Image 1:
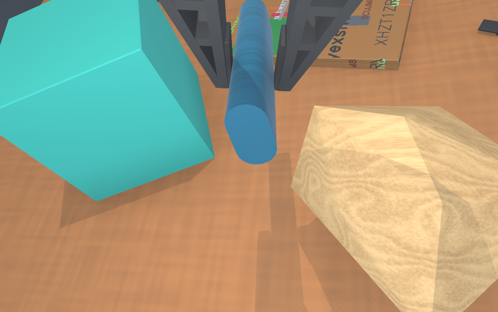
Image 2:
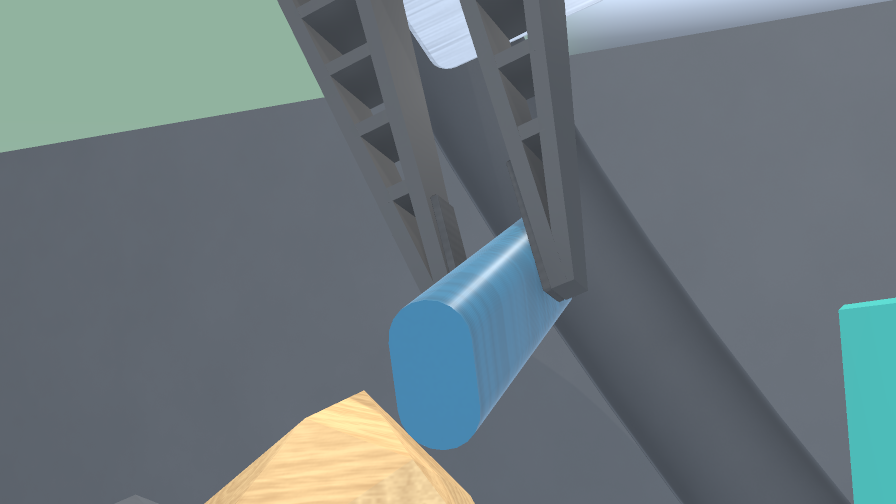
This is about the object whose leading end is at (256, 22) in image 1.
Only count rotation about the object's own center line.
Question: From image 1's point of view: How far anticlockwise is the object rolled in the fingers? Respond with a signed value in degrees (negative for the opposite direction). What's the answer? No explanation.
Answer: +19

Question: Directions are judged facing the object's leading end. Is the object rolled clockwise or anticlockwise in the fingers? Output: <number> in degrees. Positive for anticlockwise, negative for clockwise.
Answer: -19

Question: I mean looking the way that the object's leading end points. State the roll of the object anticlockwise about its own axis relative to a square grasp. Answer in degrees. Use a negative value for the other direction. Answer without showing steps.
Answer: +19
